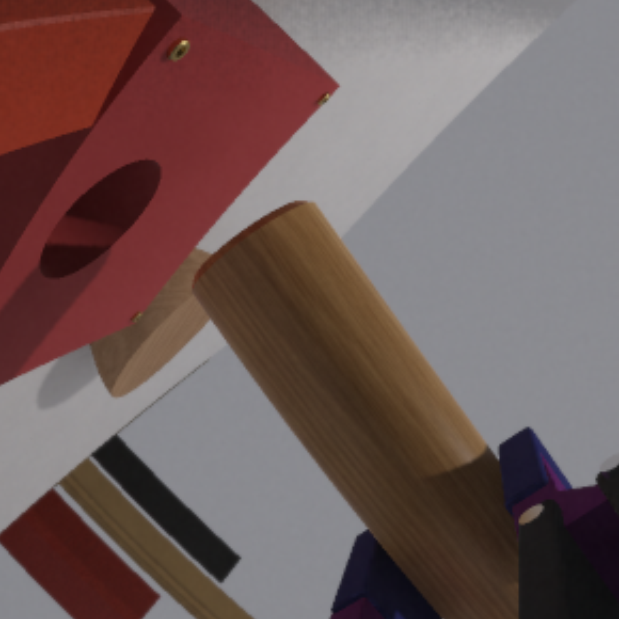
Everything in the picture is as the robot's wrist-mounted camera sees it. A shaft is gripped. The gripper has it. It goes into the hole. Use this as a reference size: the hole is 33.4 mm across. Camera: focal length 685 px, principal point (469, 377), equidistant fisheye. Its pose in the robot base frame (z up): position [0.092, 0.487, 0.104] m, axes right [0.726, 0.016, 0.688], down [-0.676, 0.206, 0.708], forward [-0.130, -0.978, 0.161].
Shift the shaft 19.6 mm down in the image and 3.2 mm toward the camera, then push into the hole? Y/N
No. Tilt the shaft's tail end 8 degrees up in the image and 3 degrees toward the camera, pivoting on its leading end. Then make that move, and push it straight in.
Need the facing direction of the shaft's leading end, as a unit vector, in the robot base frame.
[0.15, 0.00, -0.99]
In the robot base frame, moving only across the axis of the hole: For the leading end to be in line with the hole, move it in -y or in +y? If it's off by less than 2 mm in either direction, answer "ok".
+y
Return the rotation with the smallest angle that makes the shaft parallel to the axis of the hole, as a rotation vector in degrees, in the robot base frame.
[0, 9, 0]
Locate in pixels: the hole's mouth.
(101, 220)
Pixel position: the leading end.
(249, 240)
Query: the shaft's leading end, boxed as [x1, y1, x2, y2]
[194, 200, 303, 280]
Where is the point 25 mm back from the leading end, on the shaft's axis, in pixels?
(317, 337)
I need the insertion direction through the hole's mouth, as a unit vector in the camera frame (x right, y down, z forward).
[-0.69, -0.71, -0.16]
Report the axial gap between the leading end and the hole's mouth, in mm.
25.2
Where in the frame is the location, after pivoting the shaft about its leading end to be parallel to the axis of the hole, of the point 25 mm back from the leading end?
(331, 325)
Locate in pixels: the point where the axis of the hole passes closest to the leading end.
(178, 305)
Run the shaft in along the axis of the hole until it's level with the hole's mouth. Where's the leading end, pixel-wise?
(172, 159)
